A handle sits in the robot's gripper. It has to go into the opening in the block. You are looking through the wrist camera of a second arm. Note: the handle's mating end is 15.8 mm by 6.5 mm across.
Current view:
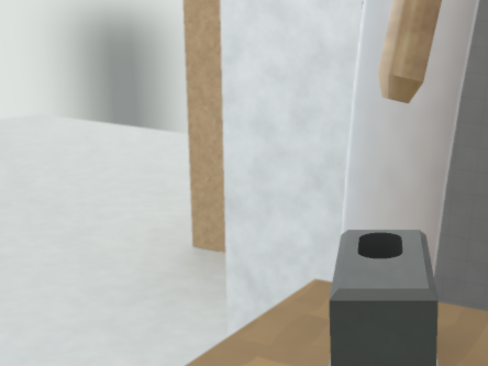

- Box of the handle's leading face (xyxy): [381, 97, 408, 103]
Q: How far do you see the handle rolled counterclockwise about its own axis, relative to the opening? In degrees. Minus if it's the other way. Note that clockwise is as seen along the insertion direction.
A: 10.1
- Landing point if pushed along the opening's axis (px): [394, 253]
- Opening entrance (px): [380, 244]
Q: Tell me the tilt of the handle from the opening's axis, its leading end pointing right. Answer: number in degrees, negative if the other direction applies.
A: -12.4
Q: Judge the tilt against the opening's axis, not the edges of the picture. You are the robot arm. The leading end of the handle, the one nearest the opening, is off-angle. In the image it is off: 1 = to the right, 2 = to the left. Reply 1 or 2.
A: 2
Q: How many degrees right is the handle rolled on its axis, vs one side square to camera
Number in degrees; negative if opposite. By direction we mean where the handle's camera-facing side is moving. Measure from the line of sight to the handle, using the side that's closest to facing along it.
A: 11.7
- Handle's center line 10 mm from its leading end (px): [407, 42]
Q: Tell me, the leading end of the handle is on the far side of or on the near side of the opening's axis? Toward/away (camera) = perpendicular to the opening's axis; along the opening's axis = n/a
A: Near side
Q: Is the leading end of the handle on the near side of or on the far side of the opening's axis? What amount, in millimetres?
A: 6 mm to the near side
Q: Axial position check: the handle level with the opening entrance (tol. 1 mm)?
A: No
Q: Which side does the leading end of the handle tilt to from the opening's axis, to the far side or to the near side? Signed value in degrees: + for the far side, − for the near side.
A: -5.7
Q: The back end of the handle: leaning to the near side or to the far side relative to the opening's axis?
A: Far side
